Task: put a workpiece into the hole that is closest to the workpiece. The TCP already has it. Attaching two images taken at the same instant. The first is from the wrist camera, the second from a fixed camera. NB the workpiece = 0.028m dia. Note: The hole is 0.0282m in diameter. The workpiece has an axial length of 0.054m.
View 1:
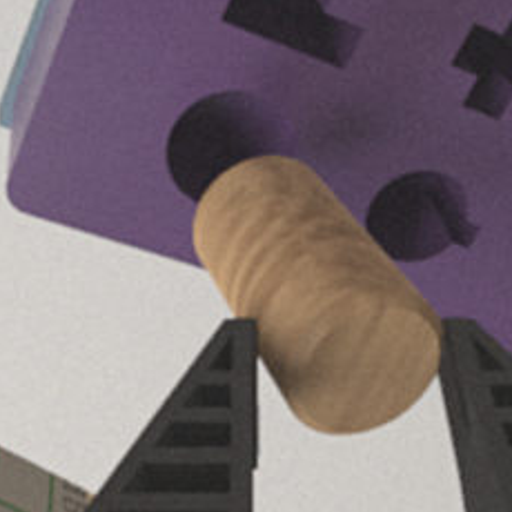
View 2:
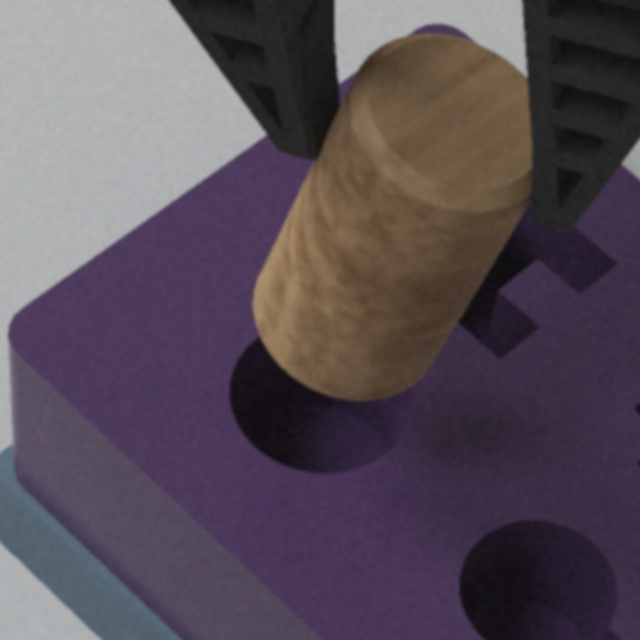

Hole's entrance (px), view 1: (232, 152)
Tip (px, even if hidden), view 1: (258, 217)
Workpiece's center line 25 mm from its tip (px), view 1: (304, 281)
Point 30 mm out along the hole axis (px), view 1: (250, 225)
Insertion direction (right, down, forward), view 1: [-0.13, -0.59, 0.80]
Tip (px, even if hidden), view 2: (343, 323)
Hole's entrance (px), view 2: (321, 394)
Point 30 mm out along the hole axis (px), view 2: (336, 283)
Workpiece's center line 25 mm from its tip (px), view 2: (393, 231)
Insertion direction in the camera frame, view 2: [-0.17, 0.53, 0.83]
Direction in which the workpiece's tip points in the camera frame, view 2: [-0.36, 0.49, 0.80]
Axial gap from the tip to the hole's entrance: 24.0 mm
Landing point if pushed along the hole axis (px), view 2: (331, 410)
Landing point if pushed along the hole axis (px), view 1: (243, 160)

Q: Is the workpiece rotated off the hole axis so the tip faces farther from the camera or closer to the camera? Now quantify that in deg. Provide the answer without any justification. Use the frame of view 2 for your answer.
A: 1° farther

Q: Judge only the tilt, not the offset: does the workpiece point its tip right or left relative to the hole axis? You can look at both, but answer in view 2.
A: Left

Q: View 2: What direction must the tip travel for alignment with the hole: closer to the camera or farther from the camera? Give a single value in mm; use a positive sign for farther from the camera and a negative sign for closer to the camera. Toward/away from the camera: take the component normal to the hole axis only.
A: +2.6

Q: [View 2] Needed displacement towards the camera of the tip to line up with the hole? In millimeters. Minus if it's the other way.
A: -2.6

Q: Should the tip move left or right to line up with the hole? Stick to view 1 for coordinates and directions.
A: Left

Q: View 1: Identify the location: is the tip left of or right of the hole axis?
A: Right
